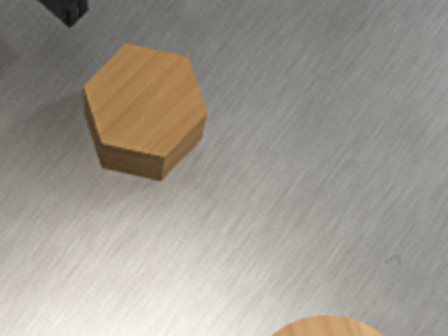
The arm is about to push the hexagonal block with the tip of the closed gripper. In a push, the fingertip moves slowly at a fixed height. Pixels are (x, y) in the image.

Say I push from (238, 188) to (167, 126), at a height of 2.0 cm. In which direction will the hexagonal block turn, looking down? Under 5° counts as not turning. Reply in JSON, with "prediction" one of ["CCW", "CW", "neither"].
{"prediction": "neither"}
